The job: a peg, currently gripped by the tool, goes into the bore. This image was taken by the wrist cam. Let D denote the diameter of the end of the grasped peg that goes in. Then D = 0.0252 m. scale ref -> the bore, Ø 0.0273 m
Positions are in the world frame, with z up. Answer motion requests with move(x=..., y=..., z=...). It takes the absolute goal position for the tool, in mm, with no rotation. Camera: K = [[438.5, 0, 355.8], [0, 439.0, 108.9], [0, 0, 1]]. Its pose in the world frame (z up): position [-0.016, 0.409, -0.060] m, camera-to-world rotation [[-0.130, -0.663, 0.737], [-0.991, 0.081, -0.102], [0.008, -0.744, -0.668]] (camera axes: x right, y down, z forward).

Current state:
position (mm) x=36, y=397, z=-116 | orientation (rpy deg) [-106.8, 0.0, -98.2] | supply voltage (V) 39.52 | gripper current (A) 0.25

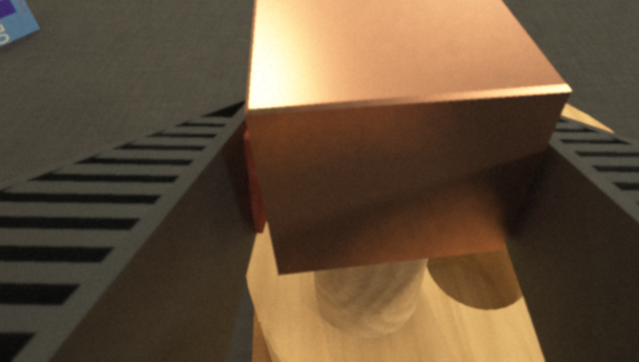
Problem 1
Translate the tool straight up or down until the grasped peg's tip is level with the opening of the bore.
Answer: move(x=36, y=397, z=-117)

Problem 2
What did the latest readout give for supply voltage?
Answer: 39.52 V
